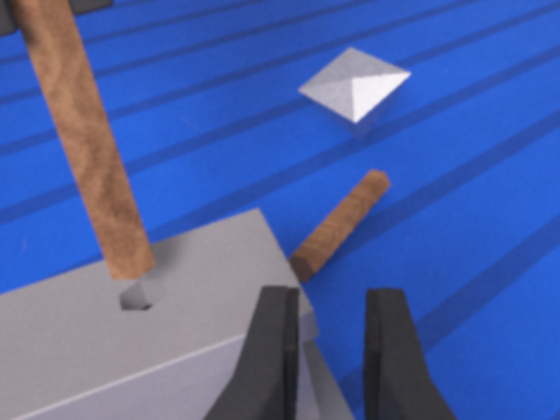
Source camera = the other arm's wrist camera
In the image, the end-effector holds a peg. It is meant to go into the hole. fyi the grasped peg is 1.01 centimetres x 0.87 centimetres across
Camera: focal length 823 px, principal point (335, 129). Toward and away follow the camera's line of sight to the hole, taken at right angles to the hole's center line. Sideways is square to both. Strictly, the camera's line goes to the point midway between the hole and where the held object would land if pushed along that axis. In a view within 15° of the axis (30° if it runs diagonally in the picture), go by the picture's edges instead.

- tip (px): (133, 267)
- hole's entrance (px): (142, 294)
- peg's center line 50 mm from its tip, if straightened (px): (51, 37)

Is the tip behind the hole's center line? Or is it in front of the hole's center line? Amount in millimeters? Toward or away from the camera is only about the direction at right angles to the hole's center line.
in front, 3.5 mm

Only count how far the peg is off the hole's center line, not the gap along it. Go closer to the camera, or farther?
Farther.
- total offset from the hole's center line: 3.5 mm
